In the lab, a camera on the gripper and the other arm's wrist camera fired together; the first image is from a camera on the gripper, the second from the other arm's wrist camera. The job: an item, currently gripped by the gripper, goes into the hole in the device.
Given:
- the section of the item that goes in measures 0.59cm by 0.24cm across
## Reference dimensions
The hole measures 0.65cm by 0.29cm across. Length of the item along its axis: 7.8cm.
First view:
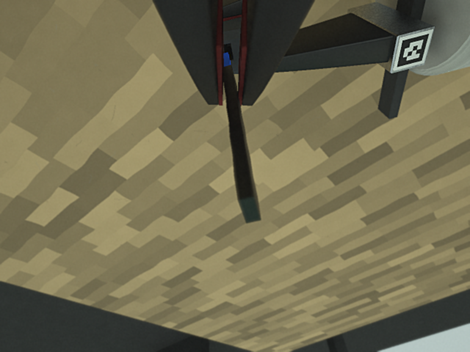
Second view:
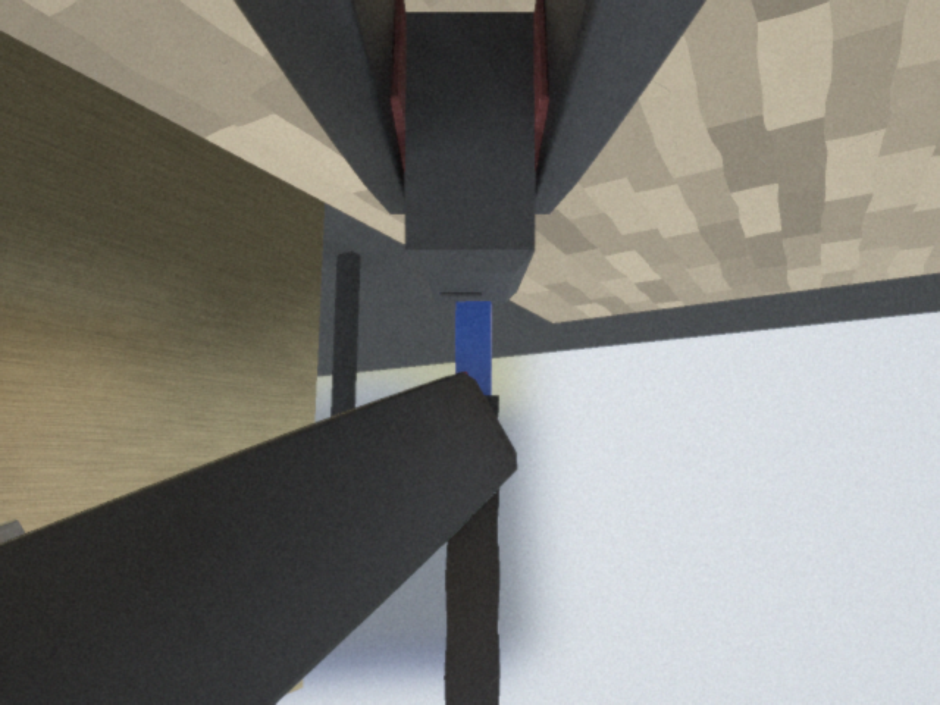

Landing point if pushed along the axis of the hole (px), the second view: (474, 294)
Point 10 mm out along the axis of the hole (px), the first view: (227, 63)
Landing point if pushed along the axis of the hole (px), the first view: (227, 58)
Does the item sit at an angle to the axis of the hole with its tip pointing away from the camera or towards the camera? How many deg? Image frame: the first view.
2° away
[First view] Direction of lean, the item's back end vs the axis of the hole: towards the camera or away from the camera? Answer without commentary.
Towards
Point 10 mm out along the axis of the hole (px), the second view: (460, 353)
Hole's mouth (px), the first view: (228, 52)
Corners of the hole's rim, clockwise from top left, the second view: (440, 292), (480, 292), (479, 295), (441, 295)
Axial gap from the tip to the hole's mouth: 1.4 mm
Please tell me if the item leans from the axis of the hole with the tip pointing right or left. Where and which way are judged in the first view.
Left
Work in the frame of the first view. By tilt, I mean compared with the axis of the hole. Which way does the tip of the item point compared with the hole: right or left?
Left
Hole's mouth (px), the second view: (460, 293)
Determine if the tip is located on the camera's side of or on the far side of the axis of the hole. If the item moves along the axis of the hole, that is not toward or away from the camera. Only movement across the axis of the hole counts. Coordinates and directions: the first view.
Far side
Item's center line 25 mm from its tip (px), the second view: (473, 454)
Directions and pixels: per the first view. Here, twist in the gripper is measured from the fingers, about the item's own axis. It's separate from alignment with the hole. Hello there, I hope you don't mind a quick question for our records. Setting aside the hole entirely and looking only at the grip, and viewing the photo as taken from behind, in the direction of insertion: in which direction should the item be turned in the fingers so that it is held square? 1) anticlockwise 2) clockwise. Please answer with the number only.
2
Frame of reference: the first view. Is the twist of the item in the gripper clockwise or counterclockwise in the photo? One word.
counterclockwise
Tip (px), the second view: (474, 303)
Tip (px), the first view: (227, 60)
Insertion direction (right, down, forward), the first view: [0.01, -0.70, 0.72]
